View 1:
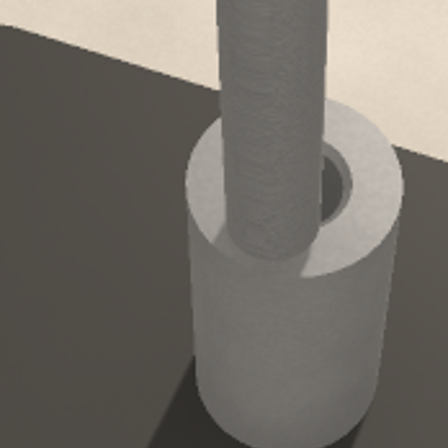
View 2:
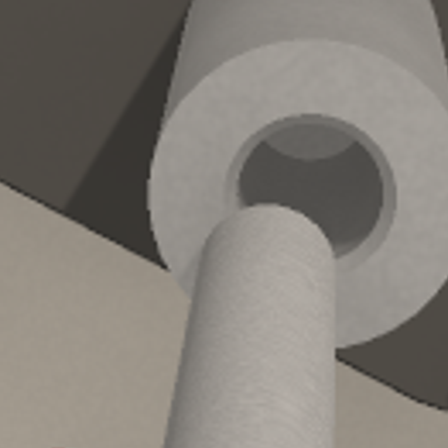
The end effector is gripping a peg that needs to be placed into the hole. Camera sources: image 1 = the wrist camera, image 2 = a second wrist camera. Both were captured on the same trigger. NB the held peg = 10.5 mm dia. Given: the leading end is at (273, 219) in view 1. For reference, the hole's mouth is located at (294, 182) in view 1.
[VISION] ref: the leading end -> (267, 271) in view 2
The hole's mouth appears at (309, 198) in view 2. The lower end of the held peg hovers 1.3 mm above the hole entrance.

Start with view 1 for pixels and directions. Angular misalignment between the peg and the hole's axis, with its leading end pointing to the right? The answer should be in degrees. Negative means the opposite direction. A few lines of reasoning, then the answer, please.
Leading end at (273, 219)
30 mm back along its center line: (272, 56)
If it were straight, that would be at (276, 59)
The difference has a component of 4.6 px to the left
At about 10.37 px/mm, that's 4.6 / 10.37 = 0.4 mm
Its tail end leans asin(0.4 / 30) = 1° that way, so its leading end points to the right
=> +1
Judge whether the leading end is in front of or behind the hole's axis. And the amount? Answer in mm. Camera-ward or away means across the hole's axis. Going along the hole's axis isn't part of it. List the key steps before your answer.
View 1: leading end at (273, 219), hole at (294, 182)
View 2: leading end at (267, 271), hole at (309, 198)
Let g be the gap along the axis, d the offset away from view 1's camera, and s the offset to the right in view 1
s ≈ -2.2 mm
In view 1 it looks -4.3 mm out along the axis: 0.53 g + 0.85 d + 0.01 s = -4.3
In view 2 it looks 5.5 mm out along the axis: 0.29 g - 0.94 d + 0.17 s = 5.5
Solving: g = 1.3 mm, d = -5.8 mm
=> in front, 5.8 mm
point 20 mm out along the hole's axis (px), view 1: (298, 78)
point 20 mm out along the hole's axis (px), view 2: (309, 285)
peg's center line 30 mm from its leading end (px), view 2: (251, 418)
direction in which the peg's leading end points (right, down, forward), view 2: [0.07, -0.28, 0.96]
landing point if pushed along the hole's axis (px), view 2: (267, 265)
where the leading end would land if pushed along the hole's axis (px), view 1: (272, 226)
